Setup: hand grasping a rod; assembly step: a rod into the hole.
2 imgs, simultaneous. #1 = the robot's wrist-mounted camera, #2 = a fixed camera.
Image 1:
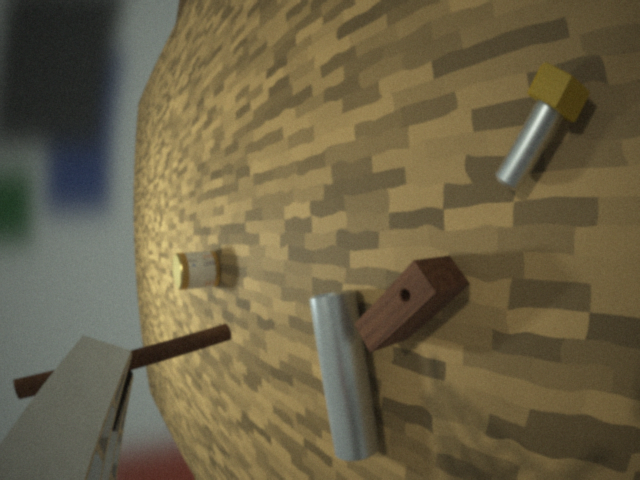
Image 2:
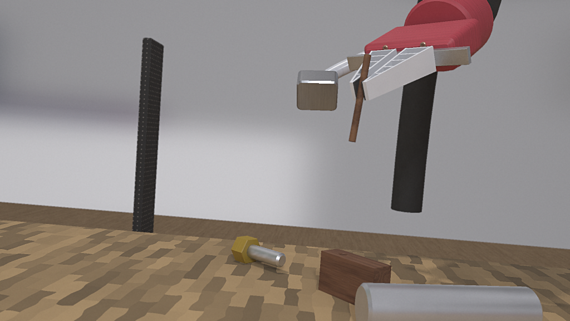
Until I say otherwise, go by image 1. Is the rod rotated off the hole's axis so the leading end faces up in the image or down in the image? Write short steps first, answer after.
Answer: Leading end at (227, 331)
50 mm back along its center line: (67, 377)
If it were straight, that would be at (62, 352)
The difference has a component of 25.0 px down in the image
At about 3.78 px/mm, that's 25.0 / 3.78 = 6.6 mm
Its tail end leans asin(6.6 / 50) = 8° that way, so its leading end points up in the image
=> Up

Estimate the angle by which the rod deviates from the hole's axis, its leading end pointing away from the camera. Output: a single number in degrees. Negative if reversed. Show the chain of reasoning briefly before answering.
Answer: If it were straight, the rod would be seen about 70° from end-on
It's seen about 66° from end-on
Its tail end leans 70 - 66 = 4° closer to the camera, so its leading end points farther from the camera
=> 4
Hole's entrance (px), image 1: (404, 295)
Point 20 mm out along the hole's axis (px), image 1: (373, 302)
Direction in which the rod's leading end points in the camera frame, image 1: [0.74, -0.15, 0.66]
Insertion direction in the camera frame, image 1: [0.81, -0.04, 0.59]
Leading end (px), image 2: (352, 141)
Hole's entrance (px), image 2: (343, 254)
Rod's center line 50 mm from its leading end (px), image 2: (364, 75)
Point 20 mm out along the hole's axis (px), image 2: (345, 227)
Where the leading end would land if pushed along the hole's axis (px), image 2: (343, 253)
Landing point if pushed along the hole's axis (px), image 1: (405, 296)
